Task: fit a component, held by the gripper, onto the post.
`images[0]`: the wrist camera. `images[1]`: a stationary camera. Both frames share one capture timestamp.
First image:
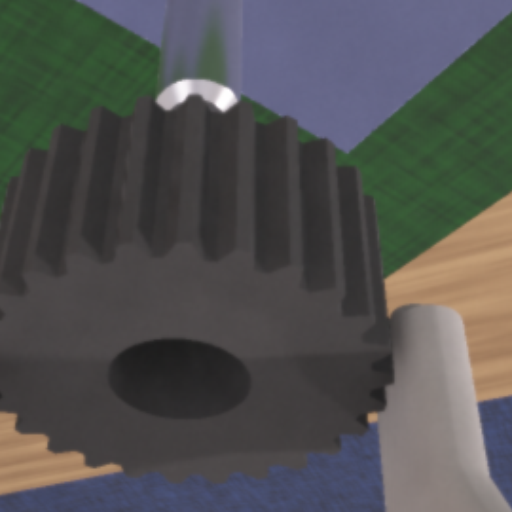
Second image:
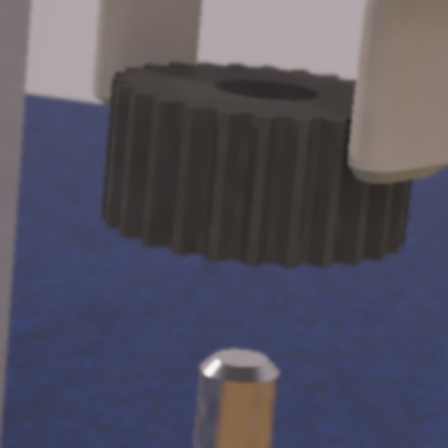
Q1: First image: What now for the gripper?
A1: It's lined up and straight, so guide it straight on.

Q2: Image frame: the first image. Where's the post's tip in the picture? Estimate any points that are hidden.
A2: [196, 121]

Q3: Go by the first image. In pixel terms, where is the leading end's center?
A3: [188, 235]

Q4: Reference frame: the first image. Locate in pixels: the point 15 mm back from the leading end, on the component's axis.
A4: [181, 351]

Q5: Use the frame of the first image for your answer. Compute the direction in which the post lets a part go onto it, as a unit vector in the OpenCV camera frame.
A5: [0.07, -0.71, 0.70]

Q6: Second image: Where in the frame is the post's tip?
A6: [241, 358]

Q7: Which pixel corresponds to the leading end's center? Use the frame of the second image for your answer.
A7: [254, 226]

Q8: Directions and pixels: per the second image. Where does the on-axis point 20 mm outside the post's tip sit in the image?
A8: [254, 213]

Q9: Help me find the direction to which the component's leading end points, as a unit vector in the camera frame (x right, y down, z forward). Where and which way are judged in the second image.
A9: [-0.11, 0.98, 0.18]

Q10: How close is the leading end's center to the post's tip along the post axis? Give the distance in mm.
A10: 18.2 mm

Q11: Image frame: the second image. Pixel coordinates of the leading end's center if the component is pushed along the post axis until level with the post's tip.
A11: [241, 358]

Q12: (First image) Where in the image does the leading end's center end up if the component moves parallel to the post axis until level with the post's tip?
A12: [196, 122]
